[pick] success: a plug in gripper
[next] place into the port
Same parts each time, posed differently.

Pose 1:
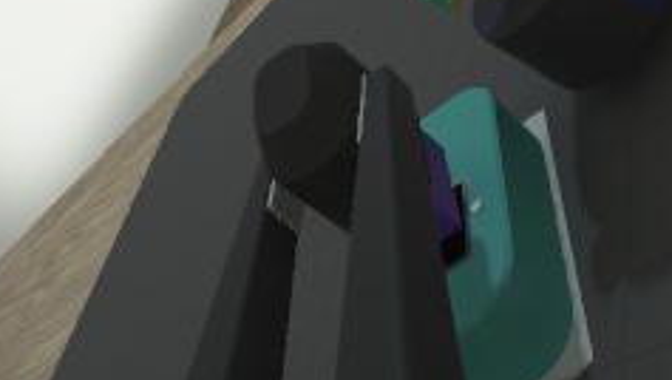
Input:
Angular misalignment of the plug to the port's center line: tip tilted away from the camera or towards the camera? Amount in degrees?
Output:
Away, 14.9 deg

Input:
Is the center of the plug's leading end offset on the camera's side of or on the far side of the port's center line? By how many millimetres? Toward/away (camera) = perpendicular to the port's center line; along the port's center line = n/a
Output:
Far side, 4.4 mm

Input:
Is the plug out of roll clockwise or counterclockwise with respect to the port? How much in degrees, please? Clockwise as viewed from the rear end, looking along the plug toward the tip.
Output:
0.0 deg

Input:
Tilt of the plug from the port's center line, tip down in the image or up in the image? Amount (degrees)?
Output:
Up, 3.5 deg
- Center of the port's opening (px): [437, 235]
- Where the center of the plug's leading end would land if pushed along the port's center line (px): [436, 212]

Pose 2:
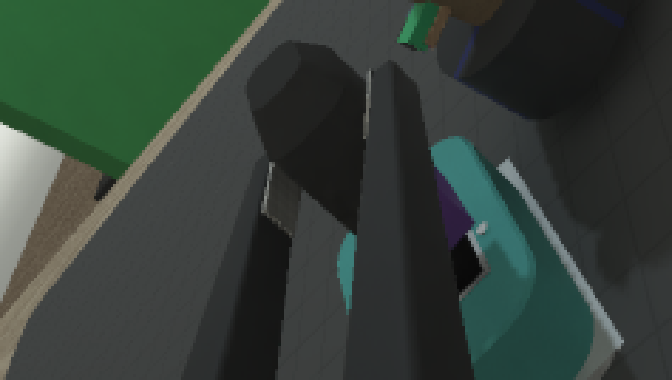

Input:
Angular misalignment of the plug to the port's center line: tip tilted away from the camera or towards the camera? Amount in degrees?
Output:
Away, 0.5 deg

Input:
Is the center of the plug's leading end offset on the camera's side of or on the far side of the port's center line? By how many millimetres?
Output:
Camera's side, 3.8 mm

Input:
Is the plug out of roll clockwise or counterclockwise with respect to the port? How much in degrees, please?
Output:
Counterclockwise, 3.9 deg

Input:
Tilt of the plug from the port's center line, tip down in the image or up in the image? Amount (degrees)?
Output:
Up, 0.3 deg
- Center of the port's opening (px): [445, 267]
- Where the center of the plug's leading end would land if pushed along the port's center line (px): [470, 257]

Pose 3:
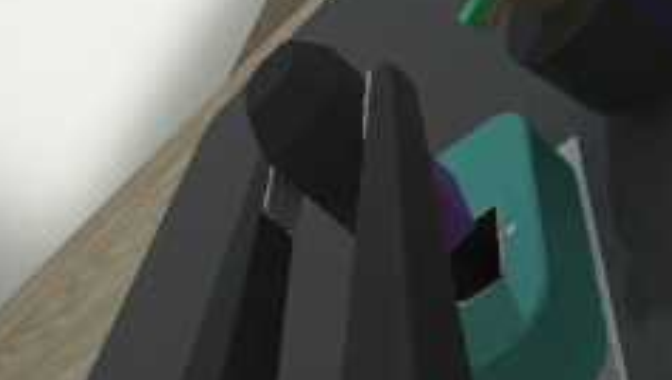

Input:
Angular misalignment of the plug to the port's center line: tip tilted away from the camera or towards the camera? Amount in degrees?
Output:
Towards, 2.0 deg

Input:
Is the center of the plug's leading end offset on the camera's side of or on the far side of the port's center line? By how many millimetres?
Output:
Camera's side, 2.8 mm

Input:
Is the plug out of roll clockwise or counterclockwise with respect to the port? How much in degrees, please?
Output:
Counterclockwise, 16.2 deg

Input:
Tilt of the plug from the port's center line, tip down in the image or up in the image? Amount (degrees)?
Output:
Up, 2.6 deg
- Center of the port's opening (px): [471, 258]
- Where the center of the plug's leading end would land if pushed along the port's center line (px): [480, 263]

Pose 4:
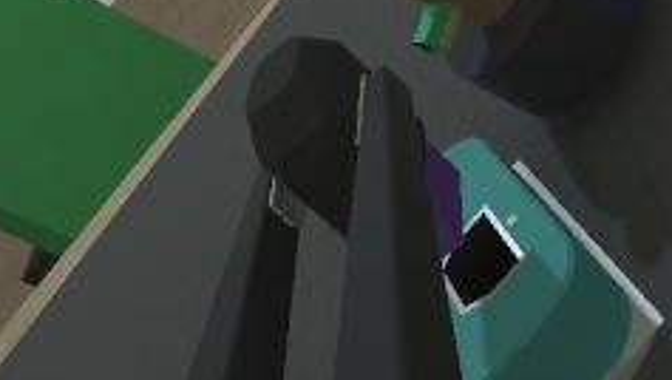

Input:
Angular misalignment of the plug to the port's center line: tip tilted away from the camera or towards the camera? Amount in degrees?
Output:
0.0 deg

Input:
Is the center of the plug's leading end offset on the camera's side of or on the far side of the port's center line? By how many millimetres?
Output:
Camera's side, 1.7 mm

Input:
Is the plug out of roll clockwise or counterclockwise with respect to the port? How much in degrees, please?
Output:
Clockwise, 22.1 deg

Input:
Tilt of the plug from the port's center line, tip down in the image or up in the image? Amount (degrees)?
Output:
0.0 deg
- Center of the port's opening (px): [477, 261]
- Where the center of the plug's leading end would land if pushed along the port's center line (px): [481, 266]

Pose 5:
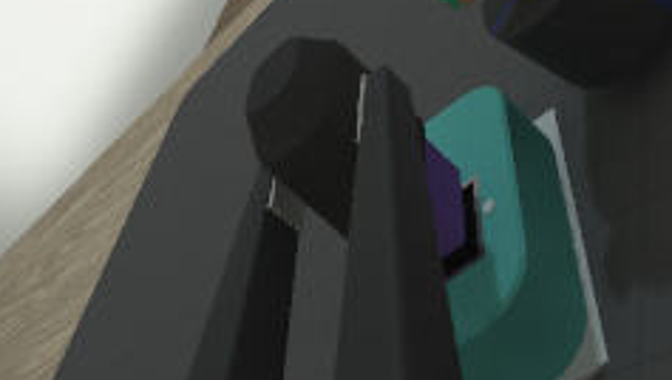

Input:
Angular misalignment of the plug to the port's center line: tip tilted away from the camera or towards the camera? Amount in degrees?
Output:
Towards, 0.2 deg

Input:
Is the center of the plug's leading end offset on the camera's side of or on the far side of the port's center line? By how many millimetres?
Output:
Far side, 0.1 mm

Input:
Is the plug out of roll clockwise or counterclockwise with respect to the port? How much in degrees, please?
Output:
0.0 deg

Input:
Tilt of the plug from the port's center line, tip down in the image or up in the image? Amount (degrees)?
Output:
Up, 0.4 deg
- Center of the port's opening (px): [449, 235]
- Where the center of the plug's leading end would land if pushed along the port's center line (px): [449, 234]

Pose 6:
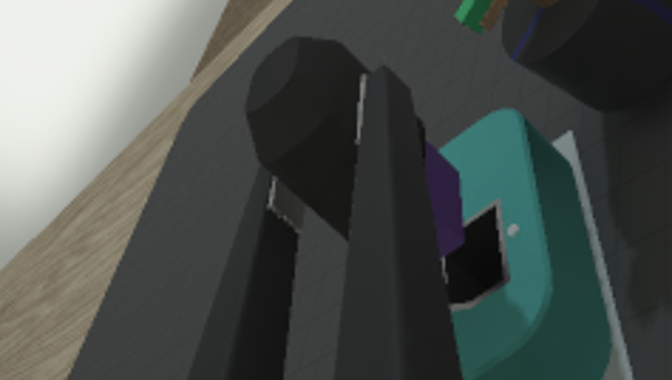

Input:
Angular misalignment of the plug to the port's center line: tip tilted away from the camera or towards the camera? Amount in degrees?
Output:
Towards, 0.1 deg

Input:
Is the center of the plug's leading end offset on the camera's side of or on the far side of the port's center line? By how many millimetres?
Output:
Camera's side, 0.1 mm

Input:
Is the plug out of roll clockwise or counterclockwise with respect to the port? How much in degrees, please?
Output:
0.0 deg

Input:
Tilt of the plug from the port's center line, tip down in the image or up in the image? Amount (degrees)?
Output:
Down, 0.1 deg
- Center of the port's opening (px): [472, 259]
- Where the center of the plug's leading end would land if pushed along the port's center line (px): [473, 259]

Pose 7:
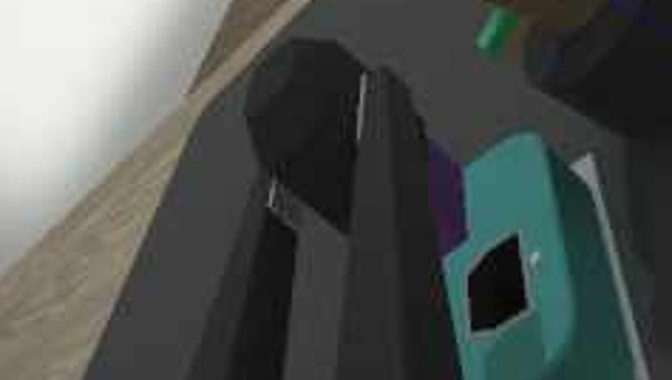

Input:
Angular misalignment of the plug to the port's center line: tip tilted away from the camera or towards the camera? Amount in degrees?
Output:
Towards, 1.1 deg

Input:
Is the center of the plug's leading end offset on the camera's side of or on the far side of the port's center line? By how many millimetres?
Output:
Camera's side, 0.9 mm

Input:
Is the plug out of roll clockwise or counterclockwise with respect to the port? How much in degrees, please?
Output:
0.0 deg

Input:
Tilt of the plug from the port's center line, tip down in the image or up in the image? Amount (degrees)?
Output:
Up, 1.6 deg
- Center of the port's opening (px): [495, 285]
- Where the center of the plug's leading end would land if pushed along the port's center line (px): [503, 280]

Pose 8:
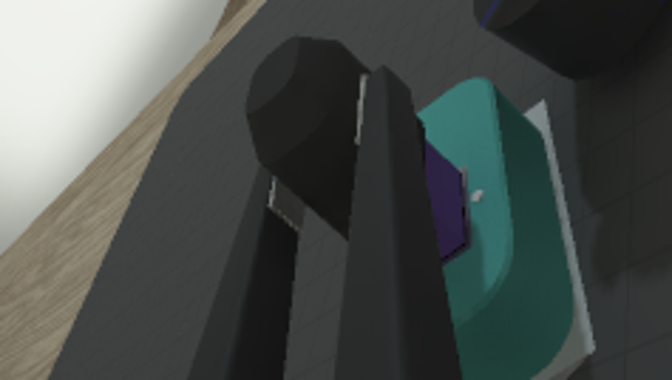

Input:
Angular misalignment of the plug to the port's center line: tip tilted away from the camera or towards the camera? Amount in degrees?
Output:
0.0 deg

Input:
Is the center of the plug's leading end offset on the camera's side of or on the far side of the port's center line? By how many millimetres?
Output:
0.0 mm

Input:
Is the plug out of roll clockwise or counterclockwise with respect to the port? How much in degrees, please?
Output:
0.0 deg

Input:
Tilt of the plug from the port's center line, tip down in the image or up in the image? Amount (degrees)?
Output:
0.0 deg
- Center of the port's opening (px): [437, 225]
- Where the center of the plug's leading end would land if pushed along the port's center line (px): [437, 225]
